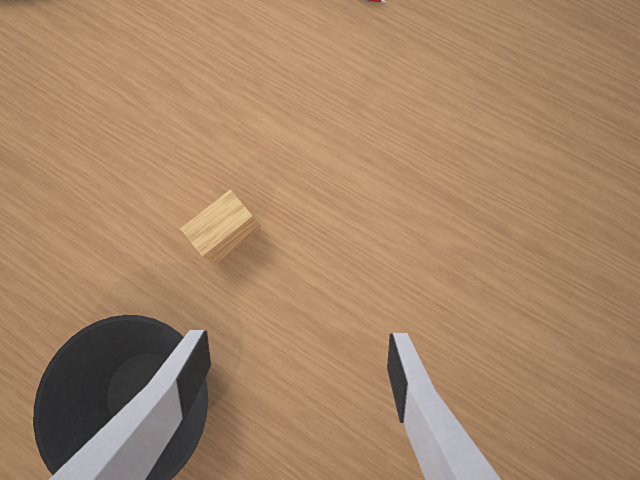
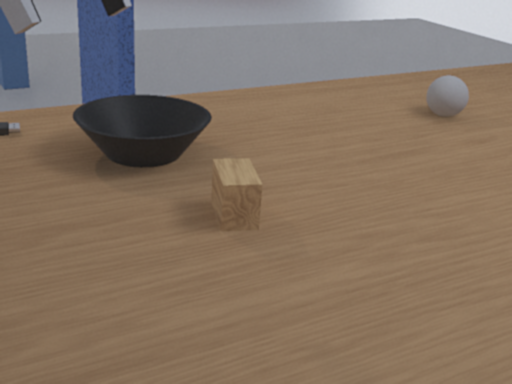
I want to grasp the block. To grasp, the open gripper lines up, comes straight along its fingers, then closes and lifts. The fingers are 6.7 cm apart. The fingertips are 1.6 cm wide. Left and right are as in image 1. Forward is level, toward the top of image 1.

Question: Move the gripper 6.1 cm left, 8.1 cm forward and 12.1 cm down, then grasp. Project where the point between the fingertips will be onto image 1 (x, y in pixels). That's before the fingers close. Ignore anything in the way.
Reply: [232, 218]

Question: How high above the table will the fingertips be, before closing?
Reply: 1.1 cm

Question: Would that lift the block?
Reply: Yes

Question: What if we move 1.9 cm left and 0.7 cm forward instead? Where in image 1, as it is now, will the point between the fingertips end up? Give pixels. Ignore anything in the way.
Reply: [249, 330]

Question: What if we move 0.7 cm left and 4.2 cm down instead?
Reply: [290, 338]

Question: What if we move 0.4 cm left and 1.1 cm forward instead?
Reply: [288, 319]

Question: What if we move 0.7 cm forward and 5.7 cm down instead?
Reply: [306, 322]

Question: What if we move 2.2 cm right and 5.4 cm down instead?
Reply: [348, 336]

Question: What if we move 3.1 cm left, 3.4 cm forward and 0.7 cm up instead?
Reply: [214, 258]

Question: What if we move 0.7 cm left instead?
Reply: [278, 349]

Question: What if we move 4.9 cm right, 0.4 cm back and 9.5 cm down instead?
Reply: [386, 336]
